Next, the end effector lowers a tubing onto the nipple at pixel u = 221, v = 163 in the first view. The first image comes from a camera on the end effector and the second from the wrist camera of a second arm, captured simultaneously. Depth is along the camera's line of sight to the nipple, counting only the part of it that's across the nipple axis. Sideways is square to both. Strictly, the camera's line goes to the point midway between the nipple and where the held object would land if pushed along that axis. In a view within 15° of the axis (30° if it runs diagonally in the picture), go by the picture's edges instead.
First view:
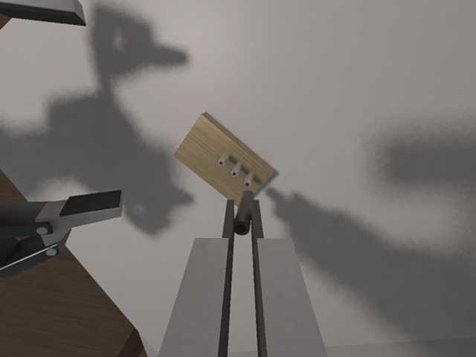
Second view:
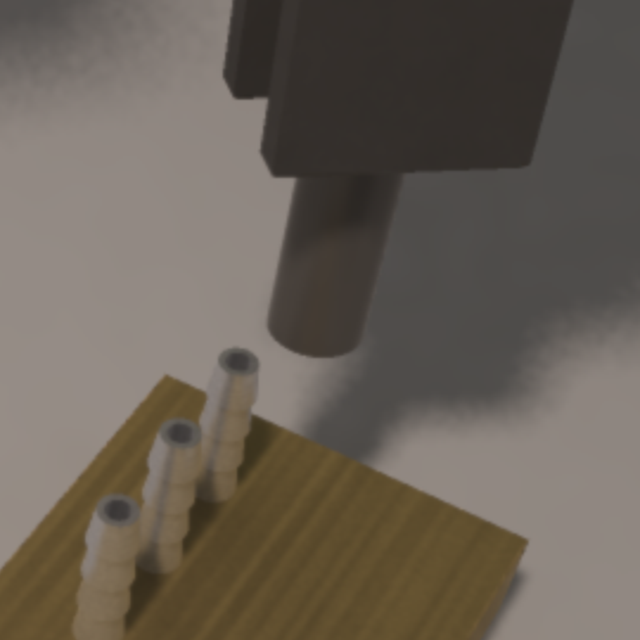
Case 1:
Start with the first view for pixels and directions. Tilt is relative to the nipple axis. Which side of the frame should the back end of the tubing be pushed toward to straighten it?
Left
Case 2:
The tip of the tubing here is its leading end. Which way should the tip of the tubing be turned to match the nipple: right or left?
Right
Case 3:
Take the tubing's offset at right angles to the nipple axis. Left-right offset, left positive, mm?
-25.7 mm
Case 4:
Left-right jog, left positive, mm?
25.7 mm
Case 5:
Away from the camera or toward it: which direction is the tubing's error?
Away from the camera.
